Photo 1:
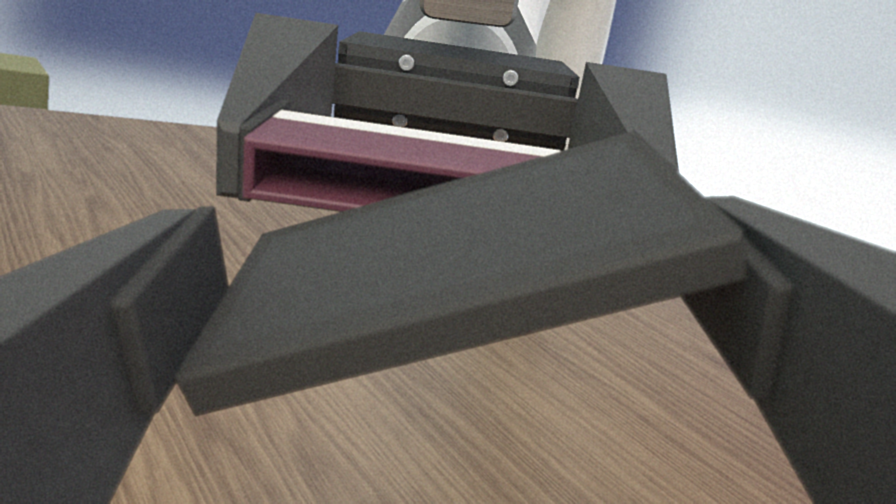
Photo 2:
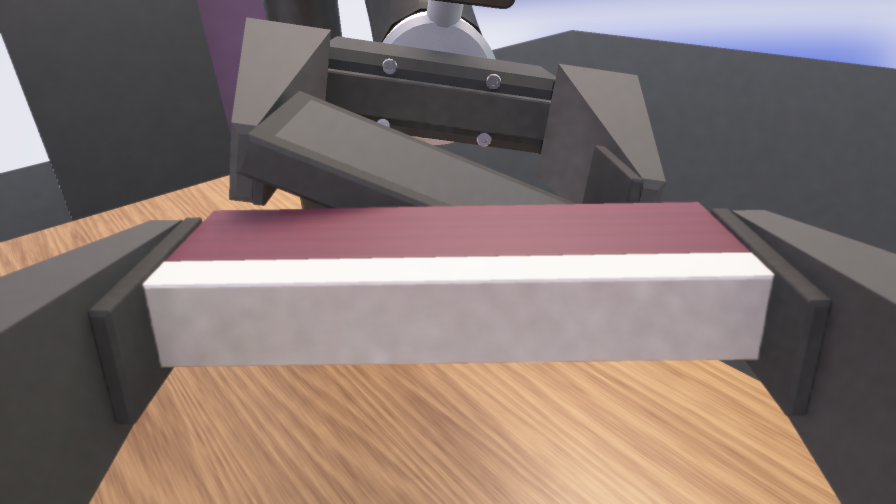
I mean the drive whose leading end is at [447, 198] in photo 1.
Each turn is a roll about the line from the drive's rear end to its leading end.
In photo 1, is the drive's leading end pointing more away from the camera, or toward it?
away

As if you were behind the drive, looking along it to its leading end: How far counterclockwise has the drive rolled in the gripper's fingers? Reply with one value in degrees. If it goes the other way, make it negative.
14.5
